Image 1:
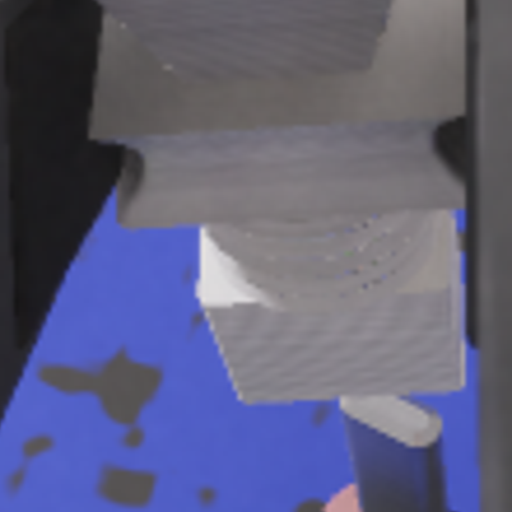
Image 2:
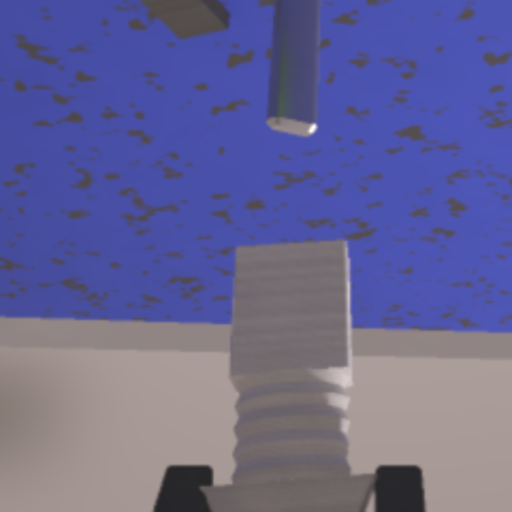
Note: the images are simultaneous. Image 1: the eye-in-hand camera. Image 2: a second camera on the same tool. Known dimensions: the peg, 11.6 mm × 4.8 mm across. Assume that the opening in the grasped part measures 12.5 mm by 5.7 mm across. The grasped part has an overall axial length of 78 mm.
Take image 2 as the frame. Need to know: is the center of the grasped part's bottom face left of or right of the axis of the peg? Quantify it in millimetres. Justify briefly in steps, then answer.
Leading end at [293, 255], peg at [291, 130]
Gap along the axis ≈ 26.9 mm
Pushed straight on, it lands at [299, 122]
Its miss has a component of 7.6 px right
Scale that way ≈ 4.71 px/mm
Offset = 7.6 / 4.71 = 1.6 mm
So: 1.6 mm right
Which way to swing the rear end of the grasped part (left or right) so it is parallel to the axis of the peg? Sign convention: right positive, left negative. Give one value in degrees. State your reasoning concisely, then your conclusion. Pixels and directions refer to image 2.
Leading end at [293, 255]
30 mm back along its center line: [292, 440]
If it were straight, that would be at [285, 441]
The difference has a component of 6.0 px right
At about 5.99 px/mm, that's 6.0 / 5.99 = 1.0 mm
Its rear end leans asin(1.0 / 30) = 2° that way, so its leading end points left
So: -2
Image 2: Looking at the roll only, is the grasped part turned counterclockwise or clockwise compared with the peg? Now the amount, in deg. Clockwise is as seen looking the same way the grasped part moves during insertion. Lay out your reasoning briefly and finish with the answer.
Across its leading end, its midline runs from [239, 258] to [347, 251]
Matched to the peg, that would run from [243, 248] to [341, 261]
So it's rolled about 30° counterclockwise
So: 30° counterclockwise
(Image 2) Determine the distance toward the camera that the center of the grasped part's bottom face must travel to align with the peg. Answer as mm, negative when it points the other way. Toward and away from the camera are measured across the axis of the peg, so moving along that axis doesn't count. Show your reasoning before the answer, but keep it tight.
Image 2: leading end at [293, 255], peg at [291, 130]
Image 1: leading end at [351, 327], peg at [389, 405]
Let g be the gap along the axis, d the offset away from image 2's camera, and s the offset to the right in image 2
s ≈ 1.6 mm
In image 2 it looks 22.7 mm out along the axis: 0.91 g + 0.42 d = 22.7
In image 1 it looks 7.4 mm out along the axis: 0.39 g + 0.9 d + 0.2 s = 7.4
Solving: g = 26.6 mm, d = -3.7 mm
So: -3.7
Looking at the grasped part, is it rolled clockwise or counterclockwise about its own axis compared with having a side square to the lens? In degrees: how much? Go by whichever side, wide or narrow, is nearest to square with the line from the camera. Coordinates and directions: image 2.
5° counterclockwise
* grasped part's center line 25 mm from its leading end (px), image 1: [319, 200]
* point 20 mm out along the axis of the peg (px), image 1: [377, 321]
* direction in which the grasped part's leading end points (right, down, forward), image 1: [0.06, 0.58, 0.81]
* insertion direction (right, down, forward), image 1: [0.03, 0.60, 0.80]
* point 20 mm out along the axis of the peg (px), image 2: [286, 225]
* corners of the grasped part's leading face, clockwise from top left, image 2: [235, 245], [346, 238], [348, 263], [244, 271]
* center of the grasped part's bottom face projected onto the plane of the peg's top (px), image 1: [370, 441]
